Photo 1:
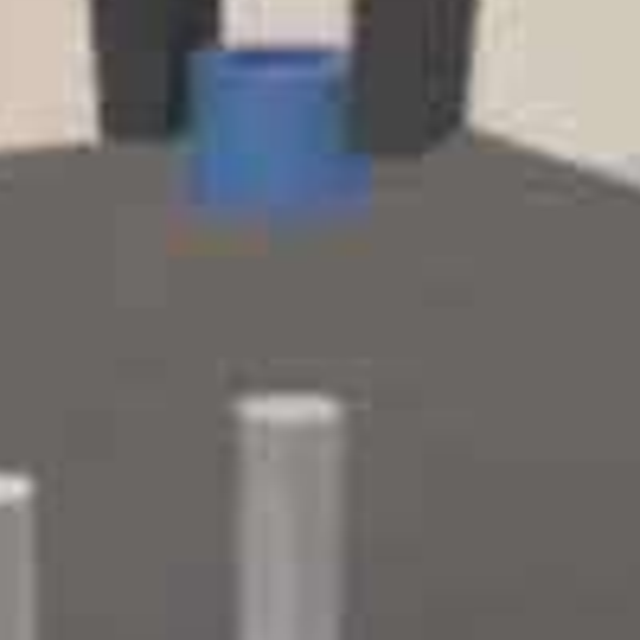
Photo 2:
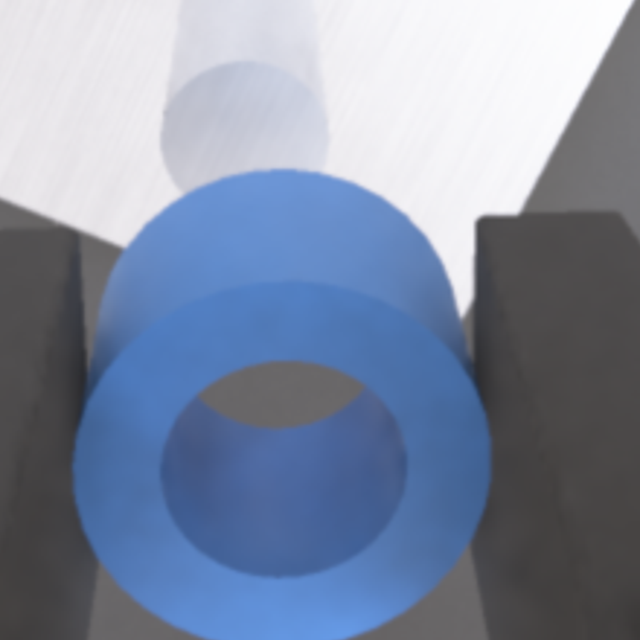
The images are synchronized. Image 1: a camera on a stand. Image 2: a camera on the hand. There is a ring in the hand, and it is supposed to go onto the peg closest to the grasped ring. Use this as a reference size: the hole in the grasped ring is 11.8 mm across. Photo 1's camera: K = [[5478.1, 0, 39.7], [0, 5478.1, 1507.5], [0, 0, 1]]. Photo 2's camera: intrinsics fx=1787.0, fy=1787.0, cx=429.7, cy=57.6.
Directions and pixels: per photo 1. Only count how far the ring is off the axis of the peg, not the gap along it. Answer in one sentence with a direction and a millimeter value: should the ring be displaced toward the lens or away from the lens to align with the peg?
It should be displaced 3.6 mm toward the lens.
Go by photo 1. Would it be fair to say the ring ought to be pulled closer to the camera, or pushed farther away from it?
pulled
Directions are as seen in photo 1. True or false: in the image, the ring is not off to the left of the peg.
False
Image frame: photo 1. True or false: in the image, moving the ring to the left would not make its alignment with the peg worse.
False
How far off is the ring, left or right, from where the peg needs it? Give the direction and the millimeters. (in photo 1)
0.9 mm left
